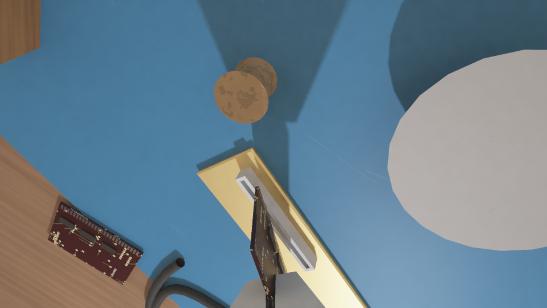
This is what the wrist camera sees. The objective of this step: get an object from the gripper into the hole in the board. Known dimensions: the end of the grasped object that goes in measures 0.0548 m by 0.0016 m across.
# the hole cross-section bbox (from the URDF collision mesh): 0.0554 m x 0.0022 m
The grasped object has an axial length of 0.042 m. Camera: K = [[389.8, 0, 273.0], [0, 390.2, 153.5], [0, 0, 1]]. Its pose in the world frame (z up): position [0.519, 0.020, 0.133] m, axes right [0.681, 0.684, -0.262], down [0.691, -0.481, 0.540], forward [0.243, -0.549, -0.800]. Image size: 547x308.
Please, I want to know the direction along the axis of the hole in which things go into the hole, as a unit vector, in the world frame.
[0.00, 0.00, -1.00]

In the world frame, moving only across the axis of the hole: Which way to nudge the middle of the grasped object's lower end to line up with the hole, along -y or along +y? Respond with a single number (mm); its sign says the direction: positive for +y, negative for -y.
+3.5

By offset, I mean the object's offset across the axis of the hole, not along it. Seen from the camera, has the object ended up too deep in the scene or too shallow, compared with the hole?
Too deep

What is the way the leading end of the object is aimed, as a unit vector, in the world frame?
[-0.07, -0.30, -0.95]

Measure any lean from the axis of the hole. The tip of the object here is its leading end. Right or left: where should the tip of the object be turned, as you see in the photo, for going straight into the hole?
right

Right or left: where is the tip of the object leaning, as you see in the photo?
left

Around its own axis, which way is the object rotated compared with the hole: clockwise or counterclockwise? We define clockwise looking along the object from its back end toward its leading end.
Clockwise

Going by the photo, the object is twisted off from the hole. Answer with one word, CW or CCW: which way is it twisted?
CW

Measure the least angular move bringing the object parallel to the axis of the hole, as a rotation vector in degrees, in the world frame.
[17, -4, 0]

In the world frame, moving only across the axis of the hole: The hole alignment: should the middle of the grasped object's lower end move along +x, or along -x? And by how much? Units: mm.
-x, 2.7 mm

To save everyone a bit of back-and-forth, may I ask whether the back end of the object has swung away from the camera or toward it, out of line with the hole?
Toward

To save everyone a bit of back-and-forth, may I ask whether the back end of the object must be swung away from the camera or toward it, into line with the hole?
Away

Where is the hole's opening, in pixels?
(276, 226)

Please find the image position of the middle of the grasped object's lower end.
(274, 237)

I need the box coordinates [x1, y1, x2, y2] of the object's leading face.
[255, 187, 290, 281]

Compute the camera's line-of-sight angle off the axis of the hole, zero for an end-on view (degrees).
46.4 degrees

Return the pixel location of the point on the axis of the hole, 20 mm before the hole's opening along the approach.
(264, 260)

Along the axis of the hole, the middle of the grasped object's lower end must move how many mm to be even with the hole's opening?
2.5 mm

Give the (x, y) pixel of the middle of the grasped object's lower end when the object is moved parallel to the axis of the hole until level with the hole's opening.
(275, 233)

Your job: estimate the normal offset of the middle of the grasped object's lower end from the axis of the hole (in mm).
4.4 mm
